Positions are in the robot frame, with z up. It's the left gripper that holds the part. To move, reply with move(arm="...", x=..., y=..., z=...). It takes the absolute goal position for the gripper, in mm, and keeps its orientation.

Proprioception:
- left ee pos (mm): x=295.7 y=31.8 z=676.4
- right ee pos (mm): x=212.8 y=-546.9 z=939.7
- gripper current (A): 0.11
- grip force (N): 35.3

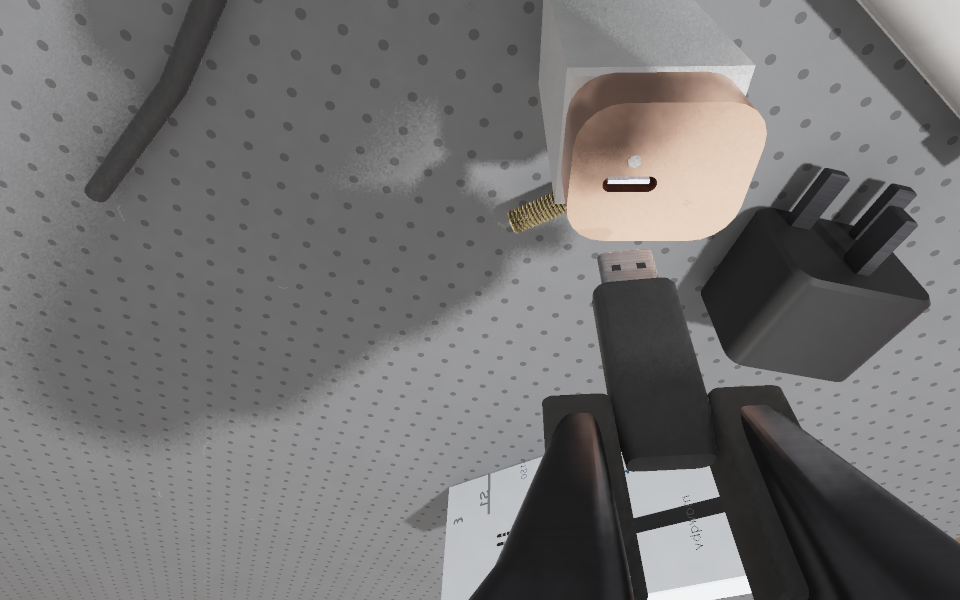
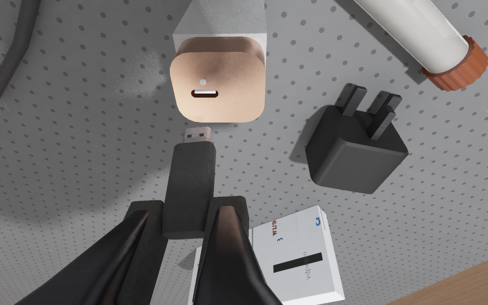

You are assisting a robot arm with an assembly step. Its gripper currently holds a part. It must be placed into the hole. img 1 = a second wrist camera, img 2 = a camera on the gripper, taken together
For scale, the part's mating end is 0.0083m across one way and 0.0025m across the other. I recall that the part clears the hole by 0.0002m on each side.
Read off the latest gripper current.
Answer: 0.11 A
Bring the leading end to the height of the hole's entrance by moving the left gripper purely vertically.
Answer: move(arm="left", x=295.7, y=31.8, z=666.2)
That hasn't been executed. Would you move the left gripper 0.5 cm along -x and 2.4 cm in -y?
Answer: move(arm="left", x=290.7, y=7.8, z=676.4)
